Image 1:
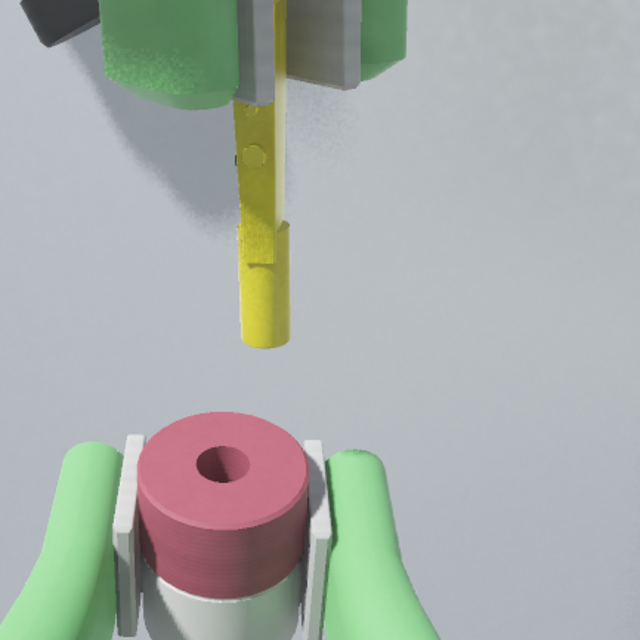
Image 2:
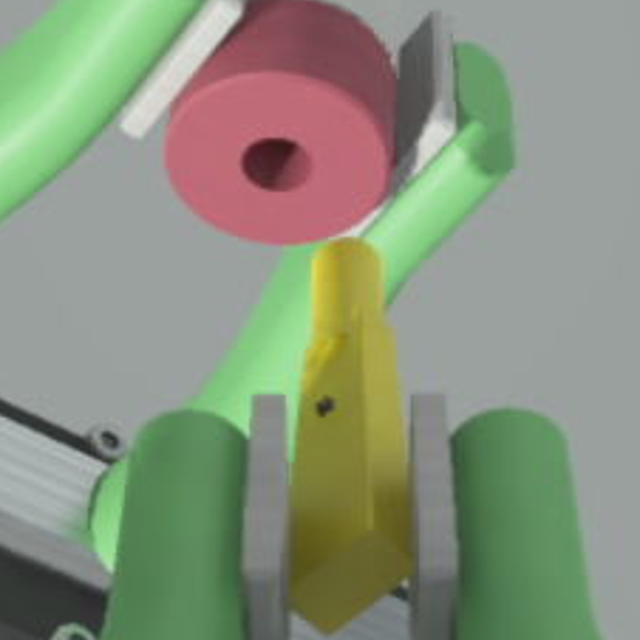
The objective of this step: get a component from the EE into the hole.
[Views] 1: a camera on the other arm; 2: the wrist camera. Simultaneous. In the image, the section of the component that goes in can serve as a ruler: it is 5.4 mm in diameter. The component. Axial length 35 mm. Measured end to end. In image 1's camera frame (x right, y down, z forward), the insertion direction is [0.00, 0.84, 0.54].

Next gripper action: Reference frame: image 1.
Swing the component's rear end 3 deg to the right and 10 deg toward the viewer, pivoting on its tip. Shift the component 4.3 mm to the left and 5.2 mm toward the viewer. Then push it straight in.
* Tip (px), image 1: (266, 338)
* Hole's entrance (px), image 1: (223, 464)
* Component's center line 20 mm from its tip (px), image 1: (261, 157)
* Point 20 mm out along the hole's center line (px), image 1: (225, 313)
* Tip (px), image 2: (347, 264)
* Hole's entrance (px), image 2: (276, 165)
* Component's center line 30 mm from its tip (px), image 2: (348, 526)
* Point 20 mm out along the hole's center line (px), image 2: (255, 338)
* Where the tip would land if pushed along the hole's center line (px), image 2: (355, 151)
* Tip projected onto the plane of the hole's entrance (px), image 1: (262, 434)
